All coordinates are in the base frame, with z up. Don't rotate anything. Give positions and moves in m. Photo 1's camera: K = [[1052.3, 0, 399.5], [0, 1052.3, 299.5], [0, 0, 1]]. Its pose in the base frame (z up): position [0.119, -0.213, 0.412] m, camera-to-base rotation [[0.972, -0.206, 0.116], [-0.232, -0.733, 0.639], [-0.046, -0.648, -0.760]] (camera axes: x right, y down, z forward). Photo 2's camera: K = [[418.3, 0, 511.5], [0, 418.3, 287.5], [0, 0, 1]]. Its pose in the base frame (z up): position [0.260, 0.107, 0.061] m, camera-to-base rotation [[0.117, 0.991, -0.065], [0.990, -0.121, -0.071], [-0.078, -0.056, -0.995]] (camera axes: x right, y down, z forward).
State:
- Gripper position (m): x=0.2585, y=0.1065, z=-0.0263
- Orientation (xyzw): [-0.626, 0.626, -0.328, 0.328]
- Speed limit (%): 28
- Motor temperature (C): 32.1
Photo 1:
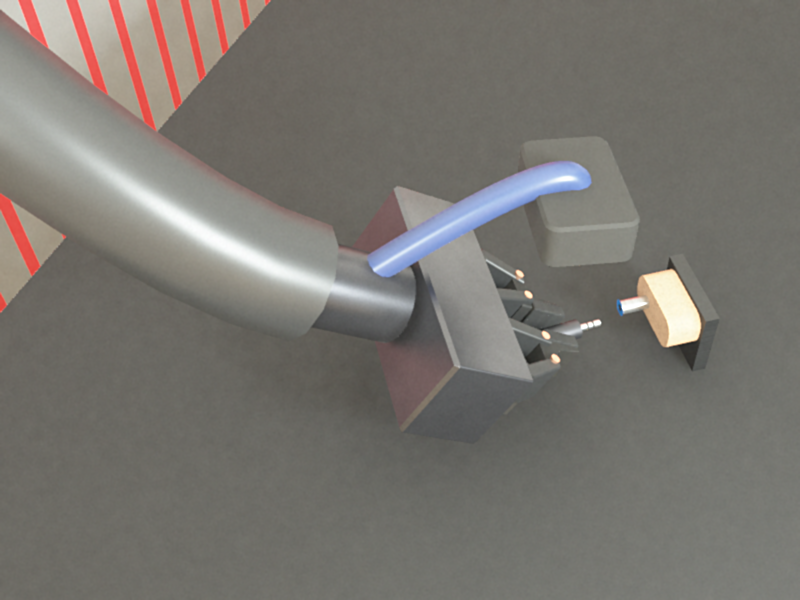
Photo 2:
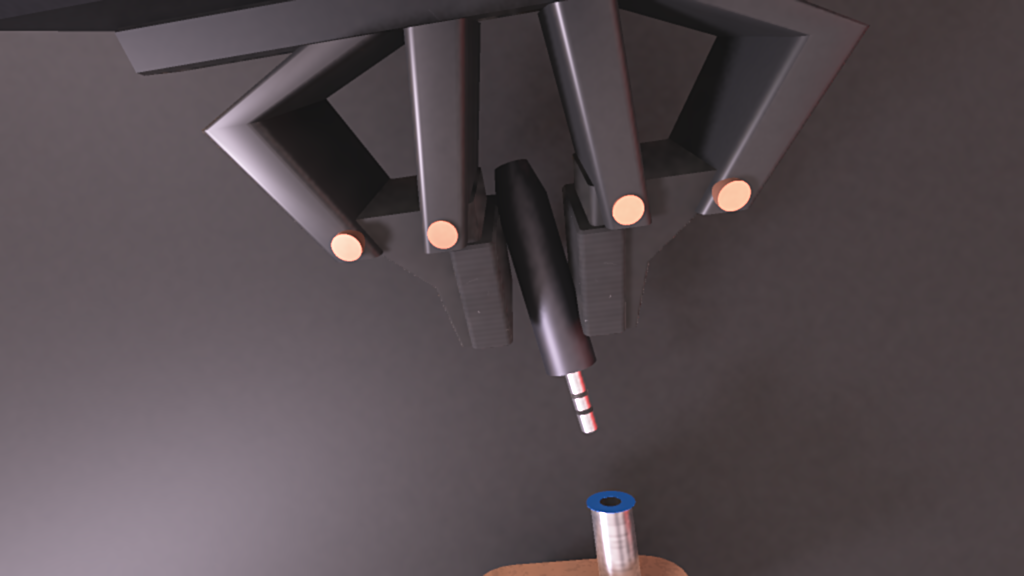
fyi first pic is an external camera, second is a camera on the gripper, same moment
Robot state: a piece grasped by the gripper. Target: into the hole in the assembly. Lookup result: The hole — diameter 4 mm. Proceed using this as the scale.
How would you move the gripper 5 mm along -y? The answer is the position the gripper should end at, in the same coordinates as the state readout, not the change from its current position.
x=0.2585, y=0.1015, z=-0.0263
